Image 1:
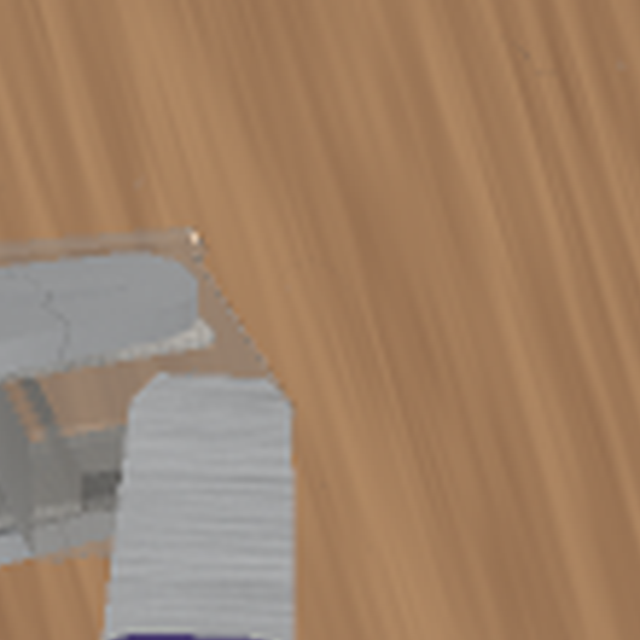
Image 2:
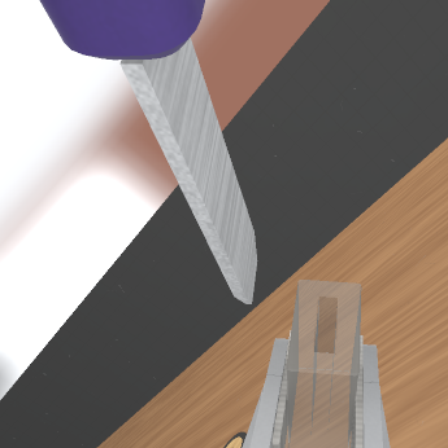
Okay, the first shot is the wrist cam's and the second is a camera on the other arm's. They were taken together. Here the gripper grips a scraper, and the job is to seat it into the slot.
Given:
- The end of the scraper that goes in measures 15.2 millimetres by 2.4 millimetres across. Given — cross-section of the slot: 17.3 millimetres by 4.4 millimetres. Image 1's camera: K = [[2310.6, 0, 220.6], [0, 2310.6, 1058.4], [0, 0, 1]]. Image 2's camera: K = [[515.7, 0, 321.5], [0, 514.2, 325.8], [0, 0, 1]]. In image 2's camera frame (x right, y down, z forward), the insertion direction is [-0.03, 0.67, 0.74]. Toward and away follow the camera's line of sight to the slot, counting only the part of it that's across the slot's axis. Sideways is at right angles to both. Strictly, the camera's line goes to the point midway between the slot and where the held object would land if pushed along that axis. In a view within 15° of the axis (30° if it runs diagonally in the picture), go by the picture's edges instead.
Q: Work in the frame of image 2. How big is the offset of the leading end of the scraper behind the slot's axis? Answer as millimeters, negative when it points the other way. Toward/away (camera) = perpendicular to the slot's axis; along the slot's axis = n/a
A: 4
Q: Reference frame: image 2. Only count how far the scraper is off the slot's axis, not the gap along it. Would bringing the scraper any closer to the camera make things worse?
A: No
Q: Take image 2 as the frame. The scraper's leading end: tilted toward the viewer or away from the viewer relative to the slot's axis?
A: Away
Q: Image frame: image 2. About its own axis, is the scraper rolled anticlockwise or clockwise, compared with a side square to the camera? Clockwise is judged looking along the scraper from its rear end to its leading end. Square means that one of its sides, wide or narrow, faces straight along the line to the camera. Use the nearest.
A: Clockwise
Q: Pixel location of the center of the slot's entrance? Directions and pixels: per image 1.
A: [163, 485]
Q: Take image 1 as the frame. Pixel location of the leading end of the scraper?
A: [212, 381]
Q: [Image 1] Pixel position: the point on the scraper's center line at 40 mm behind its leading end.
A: [201, 579]
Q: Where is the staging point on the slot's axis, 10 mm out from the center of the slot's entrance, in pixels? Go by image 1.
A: [190, 536]
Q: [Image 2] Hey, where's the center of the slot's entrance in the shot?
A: [326, 322]
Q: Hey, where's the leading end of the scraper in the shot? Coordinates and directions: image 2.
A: [252, 282]
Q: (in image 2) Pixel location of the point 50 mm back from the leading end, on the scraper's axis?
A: [177, 94]
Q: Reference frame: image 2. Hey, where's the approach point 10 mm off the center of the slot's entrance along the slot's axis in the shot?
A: [328, 291]
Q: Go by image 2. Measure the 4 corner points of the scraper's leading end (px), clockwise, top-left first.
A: [252, 261], [257, 261], [251, 304], [246, 304]
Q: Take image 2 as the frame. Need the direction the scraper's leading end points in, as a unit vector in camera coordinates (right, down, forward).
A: [0.07, 0.40, 0.91]
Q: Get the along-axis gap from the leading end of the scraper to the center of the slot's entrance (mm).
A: 10 mm
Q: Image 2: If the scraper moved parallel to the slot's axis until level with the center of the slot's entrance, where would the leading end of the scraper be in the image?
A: [254, 312]
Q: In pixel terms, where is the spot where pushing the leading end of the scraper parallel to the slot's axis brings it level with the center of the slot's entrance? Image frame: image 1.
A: [185, 335]
